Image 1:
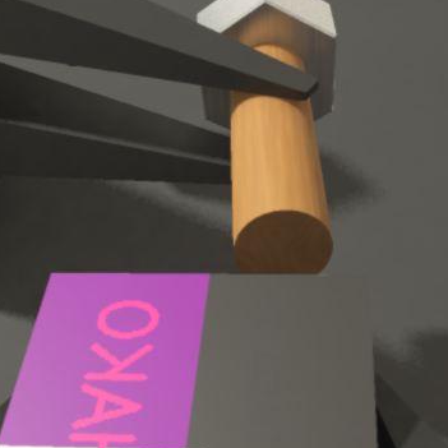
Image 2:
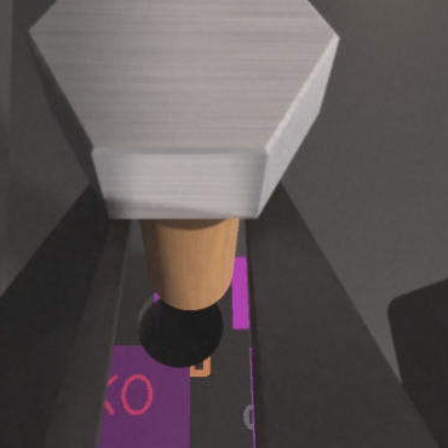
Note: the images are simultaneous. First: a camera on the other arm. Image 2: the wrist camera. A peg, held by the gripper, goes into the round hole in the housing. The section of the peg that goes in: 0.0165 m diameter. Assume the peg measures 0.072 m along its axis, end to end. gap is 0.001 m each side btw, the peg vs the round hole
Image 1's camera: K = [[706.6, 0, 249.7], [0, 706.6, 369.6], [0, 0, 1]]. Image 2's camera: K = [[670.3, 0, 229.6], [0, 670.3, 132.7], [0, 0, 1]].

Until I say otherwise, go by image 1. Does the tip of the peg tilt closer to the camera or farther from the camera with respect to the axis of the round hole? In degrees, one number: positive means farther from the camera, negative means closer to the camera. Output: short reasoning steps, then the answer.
Tip at [283, 250]
50 mm back along its center line: [269, 94]
If it were straight, that would be at [292, 79]
The difference has a component of 15.4 px farther from the camera
At about 4.36 px/mm, that's 15.4 / 4.36 = 3.5 mm
Its back end leans asin(3.5 / 50) = 4° that way, so its tip points closer to the camera
Answer: -4

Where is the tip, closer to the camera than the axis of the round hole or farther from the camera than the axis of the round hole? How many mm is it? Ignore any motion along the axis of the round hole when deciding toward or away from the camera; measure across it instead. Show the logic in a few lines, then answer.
Image 1: tip at [283, 250], round hole at [250, 342]
Image 2: tip at [191, 268], round hole at [180, 324]
Let g be the gap along the axis, d the offset away from image 1's camera, and s the offset to the right in image 1
s ≈ 4.1 mm
In image 1 it looks 15.6 mm out along the axis: 0.79 g - 0.62 d + 0.01 s = 15.6
In image 2 it looks 0.9 mm across the axis (right is positive): -0.99 d - 0.17 s = 0.9
Solving: g = 18.4 mm, d = -1.6 mm
Answer: closer, 1.6 mm
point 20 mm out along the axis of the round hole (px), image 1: [258, 249]
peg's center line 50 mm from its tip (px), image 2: [186, 138]
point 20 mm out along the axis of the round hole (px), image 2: [184, 285]
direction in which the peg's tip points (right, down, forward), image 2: [-0.04, 0.52, 0.85]
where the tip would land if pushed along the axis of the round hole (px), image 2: [186, 306]
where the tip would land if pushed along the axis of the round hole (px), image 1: [278, 337]

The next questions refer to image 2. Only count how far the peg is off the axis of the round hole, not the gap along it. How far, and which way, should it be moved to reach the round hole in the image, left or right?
0.8 mm left

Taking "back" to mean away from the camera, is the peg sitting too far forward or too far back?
too far back

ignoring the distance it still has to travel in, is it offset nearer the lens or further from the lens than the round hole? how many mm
further from the lens, 4.3 mm
